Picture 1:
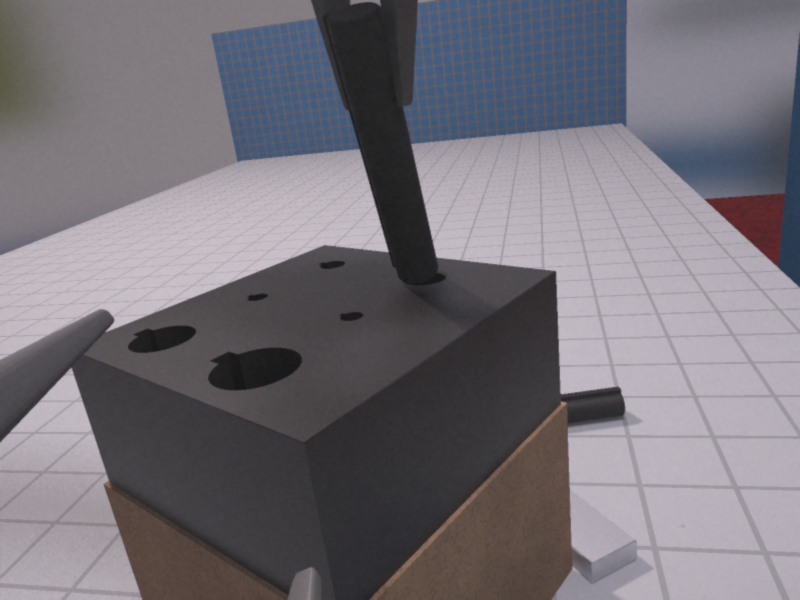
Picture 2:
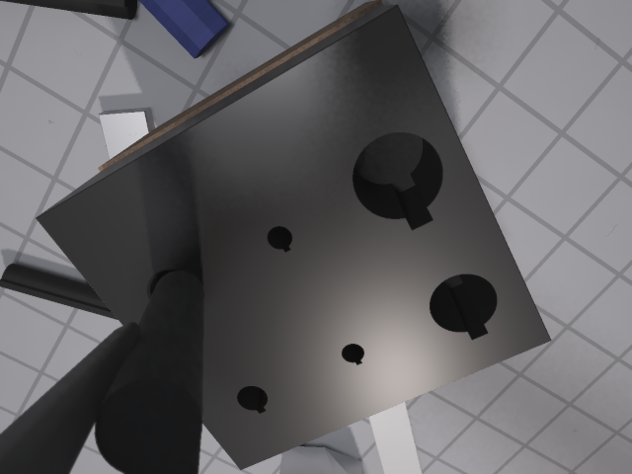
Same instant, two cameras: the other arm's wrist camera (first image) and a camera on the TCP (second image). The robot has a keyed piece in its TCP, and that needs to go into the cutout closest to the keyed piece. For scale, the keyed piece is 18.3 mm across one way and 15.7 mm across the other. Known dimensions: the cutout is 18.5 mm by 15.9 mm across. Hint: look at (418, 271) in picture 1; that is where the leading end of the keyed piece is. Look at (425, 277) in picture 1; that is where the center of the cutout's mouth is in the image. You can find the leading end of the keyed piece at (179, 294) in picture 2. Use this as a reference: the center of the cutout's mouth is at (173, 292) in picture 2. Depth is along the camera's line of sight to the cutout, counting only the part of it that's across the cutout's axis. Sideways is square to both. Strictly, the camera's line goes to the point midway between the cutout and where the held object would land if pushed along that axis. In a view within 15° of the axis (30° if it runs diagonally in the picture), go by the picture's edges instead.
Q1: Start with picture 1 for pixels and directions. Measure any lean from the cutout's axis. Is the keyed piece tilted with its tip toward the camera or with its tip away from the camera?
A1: It's tilted 20° with its tip away from the camera.

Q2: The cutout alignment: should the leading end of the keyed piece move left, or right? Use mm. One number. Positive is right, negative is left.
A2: 2

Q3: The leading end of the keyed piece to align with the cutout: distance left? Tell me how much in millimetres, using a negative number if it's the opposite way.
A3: -2

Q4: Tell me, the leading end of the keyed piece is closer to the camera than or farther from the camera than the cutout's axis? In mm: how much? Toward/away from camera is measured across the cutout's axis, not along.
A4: Closer, 3 mm

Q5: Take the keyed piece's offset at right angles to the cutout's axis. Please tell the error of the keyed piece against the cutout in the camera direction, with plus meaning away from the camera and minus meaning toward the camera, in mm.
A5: -3 mm

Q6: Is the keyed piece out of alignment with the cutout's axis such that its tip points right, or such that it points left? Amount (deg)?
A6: Right, 6°

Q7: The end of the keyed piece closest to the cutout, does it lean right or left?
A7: It leans right.
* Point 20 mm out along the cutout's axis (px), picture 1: (419, 226)
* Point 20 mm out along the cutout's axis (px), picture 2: (155, 325)
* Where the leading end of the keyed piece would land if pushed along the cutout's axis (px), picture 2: (182, 288)
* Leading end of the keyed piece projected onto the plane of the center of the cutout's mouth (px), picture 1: (419, 280)

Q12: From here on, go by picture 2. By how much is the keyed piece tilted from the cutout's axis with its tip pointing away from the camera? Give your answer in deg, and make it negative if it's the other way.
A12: 21

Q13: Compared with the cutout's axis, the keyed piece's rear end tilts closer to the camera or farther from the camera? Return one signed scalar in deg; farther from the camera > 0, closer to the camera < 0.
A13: -21
